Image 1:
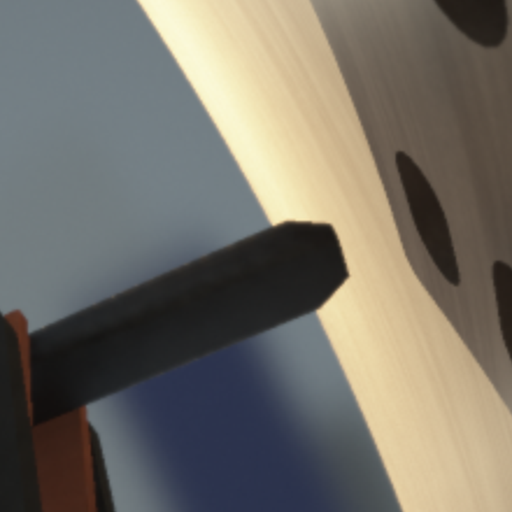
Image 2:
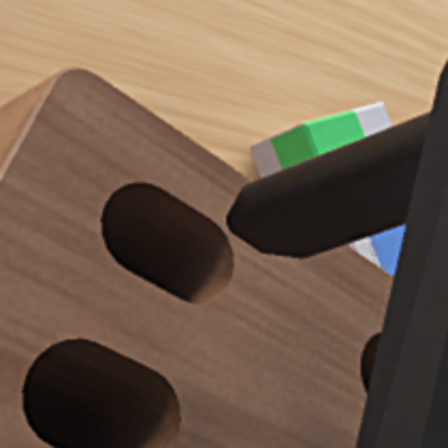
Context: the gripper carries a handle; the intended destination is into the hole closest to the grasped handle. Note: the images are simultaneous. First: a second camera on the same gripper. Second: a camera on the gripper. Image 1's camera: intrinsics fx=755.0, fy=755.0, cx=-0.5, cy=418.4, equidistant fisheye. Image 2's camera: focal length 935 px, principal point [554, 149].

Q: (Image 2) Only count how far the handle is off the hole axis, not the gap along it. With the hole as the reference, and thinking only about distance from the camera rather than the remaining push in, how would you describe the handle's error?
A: Further from the camera than the target

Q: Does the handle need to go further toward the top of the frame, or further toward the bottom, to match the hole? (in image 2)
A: Further toward the top

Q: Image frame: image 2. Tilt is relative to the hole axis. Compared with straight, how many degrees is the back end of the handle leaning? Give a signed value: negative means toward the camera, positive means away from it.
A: +5°

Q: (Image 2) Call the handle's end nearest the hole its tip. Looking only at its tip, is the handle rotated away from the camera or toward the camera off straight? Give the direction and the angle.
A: Toward the camera, 5°

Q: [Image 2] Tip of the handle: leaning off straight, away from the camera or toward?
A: Toward
